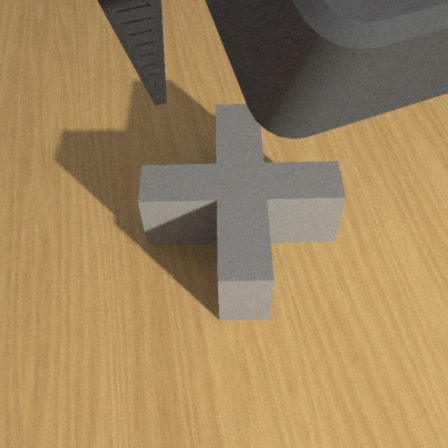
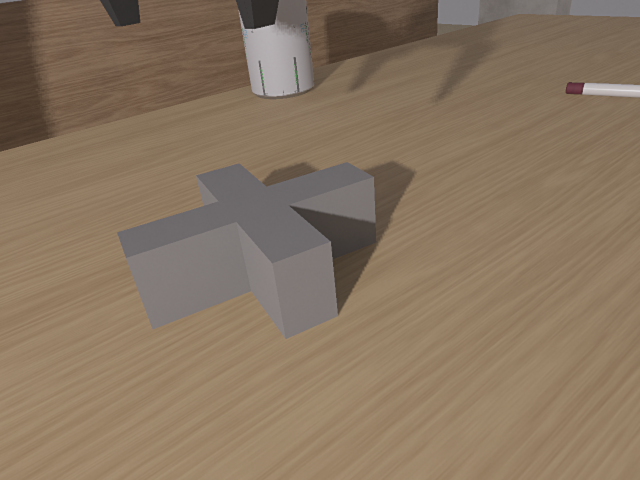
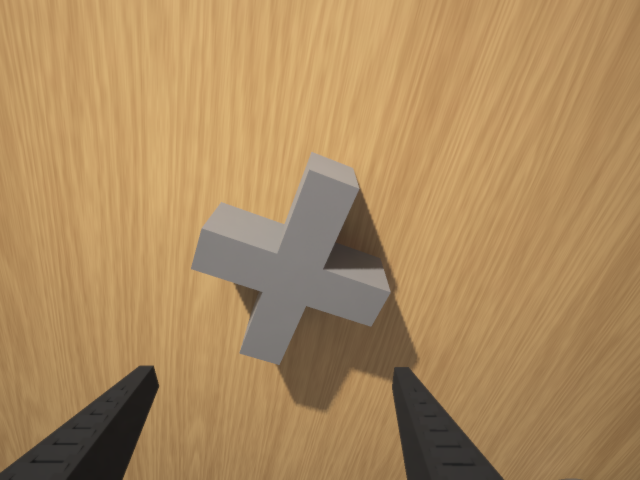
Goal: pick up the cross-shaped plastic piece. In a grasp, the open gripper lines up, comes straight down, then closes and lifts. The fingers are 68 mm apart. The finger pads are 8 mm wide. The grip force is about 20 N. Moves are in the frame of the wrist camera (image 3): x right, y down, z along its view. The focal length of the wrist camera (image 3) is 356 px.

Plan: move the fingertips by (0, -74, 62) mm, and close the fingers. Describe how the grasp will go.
It's held firmly, and lifts cleanly.
